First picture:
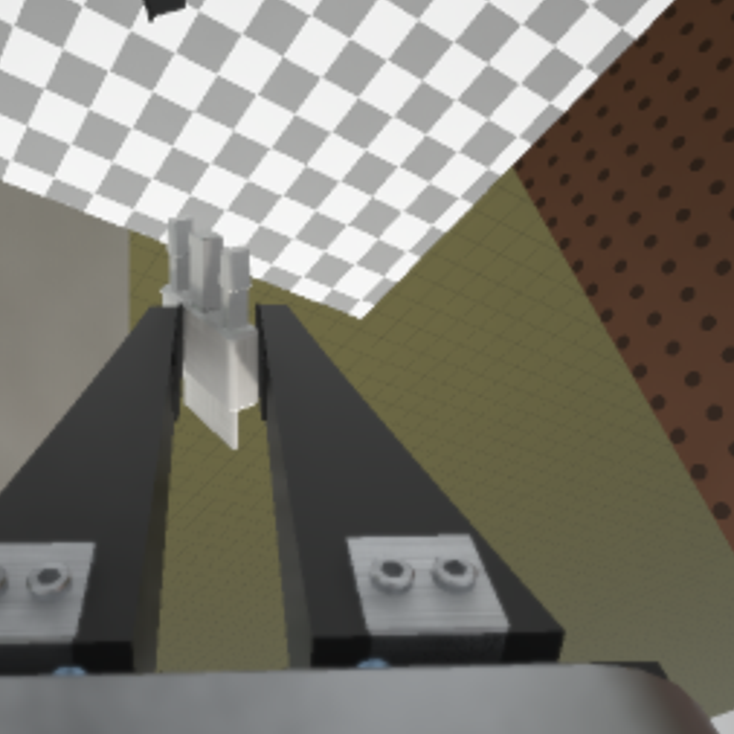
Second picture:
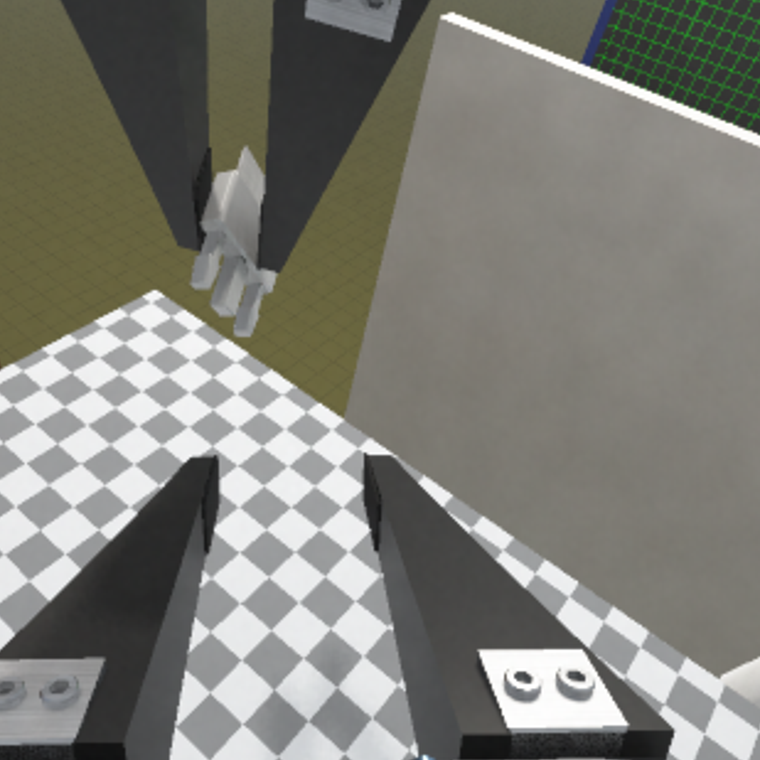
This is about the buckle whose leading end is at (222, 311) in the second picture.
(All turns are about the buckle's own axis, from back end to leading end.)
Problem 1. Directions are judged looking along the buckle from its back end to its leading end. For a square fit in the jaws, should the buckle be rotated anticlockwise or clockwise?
Anticlockwise

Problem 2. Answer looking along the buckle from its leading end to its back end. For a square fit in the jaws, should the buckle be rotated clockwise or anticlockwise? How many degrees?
30° clockwise

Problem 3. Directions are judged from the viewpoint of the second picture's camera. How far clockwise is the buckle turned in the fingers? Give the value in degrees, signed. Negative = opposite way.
-30

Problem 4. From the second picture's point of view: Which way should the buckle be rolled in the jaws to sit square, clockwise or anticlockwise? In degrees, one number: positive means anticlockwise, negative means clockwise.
-30
